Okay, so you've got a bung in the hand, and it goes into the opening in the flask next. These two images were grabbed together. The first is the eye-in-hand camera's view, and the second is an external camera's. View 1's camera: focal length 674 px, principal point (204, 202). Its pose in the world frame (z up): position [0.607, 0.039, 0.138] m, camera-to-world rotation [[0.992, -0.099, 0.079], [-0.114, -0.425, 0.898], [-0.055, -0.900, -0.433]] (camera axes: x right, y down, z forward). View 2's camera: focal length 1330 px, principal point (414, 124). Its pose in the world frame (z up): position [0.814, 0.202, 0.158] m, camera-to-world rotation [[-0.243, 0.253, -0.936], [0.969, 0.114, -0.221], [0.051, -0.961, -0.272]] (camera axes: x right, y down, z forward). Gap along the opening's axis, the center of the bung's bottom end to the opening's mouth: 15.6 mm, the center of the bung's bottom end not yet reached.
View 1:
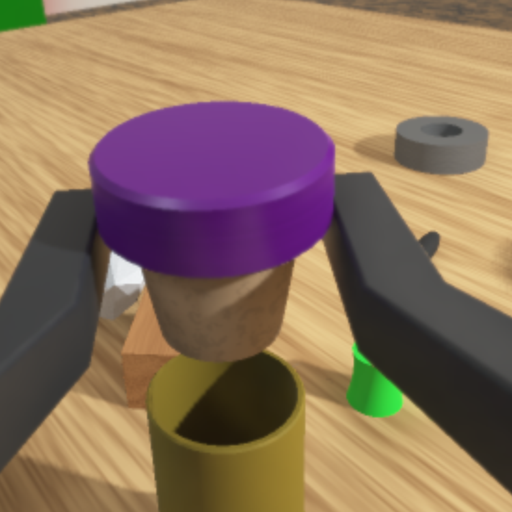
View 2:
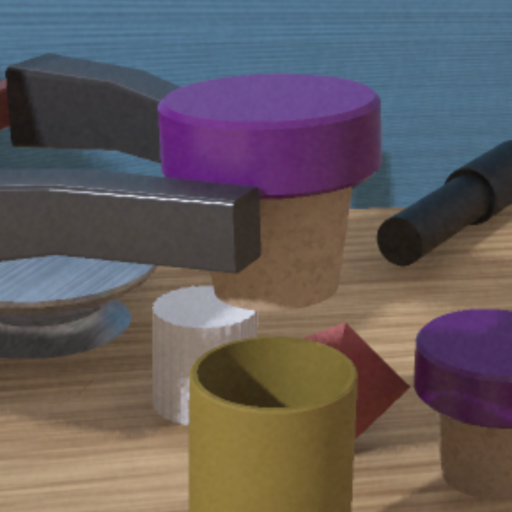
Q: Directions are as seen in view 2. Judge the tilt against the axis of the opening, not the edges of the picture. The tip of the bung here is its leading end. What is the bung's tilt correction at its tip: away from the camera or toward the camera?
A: The tip needs 2° away from the camera.

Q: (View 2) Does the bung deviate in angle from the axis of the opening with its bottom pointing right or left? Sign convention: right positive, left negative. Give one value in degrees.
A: +3

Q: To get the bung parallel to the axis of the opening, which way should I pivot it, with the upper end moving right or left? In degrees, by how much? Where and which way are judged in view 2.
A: right, 3°
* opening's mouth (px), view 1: (224, 390)
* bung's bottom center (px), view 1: (221, 319)
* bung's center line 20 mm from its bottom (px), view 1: (215, 219)
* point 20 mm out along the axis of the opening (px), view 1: (219, 298)
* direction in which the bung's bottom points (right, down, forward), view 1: [0.06, 0.87, 0.49]
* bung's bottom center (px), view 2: (276, 287)
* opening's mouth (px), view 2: (274, 371)
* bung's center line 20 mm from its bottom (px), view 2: (272, 173)
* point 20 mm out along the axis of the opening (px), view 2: (276, 262)
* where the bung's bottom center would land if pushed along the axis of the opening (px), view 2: (274, 371)
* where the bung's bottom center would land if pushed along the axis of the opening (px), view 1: (224, 390)

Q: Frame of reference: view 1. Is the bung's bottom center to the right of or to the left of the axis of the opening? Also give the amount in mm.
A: 0.0 mm
